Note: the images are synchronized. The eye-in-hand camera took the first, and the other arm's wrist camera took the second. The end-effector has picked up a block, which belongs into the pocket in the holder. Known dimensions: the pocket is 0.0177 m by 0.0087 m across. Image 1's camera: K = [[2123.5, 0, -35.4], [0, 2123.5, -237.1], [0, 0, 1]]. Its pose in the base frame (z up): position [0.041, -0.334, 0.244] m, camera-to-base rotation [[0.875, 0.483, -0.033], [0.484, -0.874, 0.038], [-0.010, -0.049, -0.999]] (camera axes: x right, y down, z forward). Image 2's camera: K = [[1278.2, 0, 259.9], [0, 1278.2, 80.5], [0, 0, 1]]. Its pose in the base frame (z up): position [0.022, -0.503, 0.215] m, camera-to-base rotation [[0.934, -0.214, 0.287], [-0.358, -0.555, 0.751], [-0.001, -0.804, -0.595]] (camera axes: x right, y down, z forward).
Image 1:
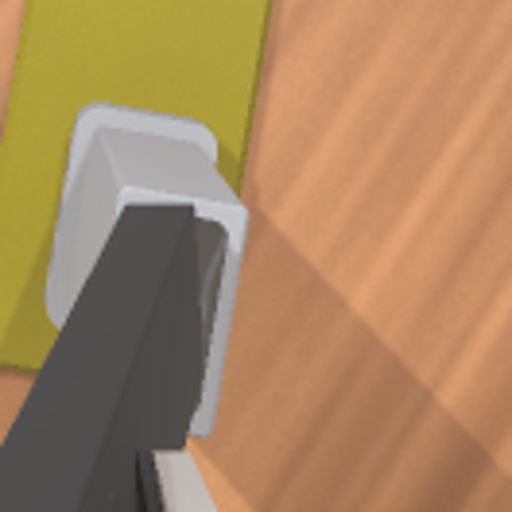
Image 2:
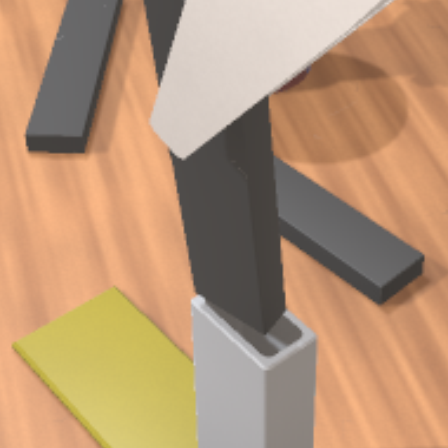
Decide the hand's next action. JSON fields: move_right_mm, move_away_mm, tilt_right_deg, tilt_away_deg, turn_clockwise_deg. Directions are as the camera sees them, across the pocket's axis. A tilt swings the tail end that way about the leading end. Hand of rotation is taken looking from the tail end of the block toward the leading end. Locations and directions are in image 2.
{"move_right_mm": 2.2, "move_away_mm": -1.4, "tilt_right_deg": 4, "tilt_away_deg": 11, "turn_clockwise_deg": 13}

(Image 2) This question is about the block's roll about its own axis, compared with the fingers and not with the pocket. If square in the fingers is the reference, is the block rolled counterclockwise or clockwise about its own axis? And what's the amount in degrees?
0.6° counterclockwise

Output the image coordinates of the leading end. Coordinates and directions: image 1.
x=164, y=288

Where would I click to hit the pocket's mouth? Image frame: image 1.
x=166, y=313

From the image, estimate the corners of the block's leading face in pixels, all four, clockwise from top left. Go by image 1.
x=123, y=203, x=194, y=201, x=205, y=374, x=134, y=374

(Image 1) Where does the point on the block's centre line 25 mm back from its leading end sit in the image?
x=131, y=377

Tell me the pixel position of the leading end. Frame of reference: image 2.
x=240, y=301

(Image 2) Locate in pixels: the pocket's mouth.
x=253, y=317

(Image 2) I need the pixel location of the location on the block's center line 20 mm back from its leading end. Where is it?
x=231, y=232

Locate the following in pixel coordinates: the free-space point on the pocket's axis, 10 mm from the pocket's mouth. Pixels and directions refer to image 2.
x=253, y=275

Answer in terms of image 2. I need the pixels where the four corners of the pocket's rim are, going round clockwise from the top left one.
x=201, y=299, x=240, y=276, x=306, y=334, x=267, y=360

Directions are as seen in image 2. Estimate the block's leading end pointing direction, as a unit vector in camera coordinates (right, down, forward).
[0.06, 0.68, 0.73]

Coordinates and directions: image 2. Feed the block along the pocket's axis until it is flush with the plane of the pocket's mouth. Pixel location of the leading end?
x=240, y=310

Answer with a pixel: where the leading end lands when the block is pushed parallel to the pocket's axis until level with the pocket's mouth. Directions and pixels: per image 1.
x=162, y=283

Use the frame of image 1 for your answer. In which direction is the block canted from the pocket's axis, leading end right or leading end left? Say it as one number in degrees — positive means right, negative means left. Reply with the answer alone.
10.5
